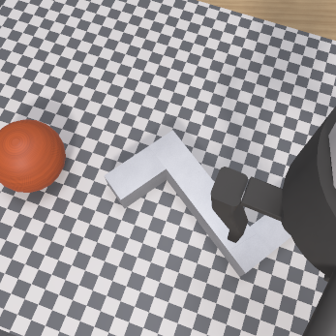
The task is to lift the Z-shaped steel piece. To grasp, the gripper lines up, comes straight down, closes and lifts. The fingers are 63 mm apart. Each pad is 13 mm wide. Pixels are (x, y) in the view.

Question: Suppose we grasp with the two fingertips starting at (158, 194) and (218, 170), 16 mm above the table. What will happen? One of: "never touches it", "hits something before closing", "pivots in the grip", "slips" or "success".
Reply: pivots in the grip
